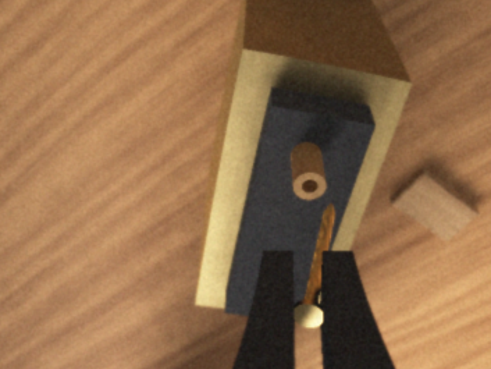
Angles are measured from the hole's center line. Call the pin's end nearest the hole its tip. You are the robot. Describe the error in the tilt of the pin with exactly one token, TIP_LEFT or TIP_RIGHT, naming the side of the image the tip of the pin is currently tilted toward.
TIP_RIGHT

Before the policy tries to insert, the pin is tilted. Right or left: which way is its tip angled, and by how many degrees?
Right, 11.4 degrees

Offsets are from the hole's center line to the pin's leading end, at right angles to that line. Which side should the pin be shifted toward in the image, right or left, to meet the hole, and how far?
Left, 3.4 mm

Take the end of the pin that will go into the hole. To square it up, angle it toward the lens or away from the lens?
Toward the lens

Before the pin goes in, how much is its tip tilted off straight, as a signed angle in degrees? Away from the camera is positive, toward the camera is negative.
+5.2°

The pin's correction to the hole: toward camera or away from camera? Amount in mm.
Away from camera, 0.7 mm.

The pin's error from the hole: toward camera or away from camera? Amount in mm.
Toward camera, 0.7 mm.

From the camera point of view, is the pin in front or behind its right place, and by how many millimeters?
In front, 0.7 mm
